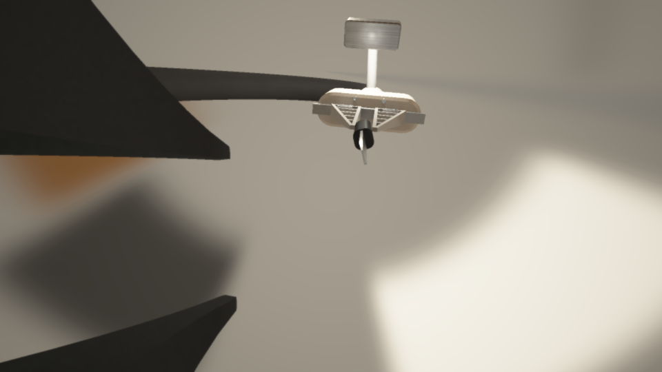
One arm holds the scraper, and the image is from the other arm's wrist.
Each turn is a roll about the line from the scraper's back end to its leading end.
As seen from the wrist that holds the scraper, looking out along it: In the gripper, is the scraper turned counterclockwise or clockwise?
clockwise
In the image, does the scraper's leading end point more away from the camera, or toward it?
toward
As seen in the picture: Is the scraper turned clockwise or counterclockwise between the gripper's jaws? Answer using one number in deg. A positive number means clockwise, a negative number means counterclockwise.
-18
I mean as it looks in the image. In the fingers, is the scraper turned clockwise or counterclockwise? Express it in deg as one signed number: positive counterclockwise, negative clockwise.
+18
